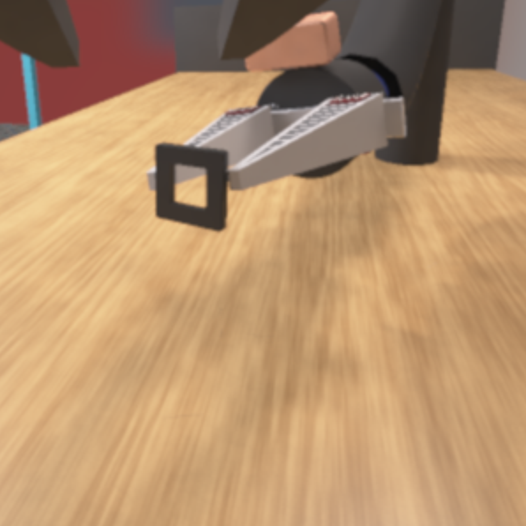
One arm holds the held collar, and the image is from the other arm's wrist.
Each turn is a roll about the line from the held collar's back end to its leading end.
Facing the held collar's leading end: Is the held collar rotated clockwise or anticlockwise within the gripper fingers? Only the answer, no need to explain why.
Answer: Clockwise
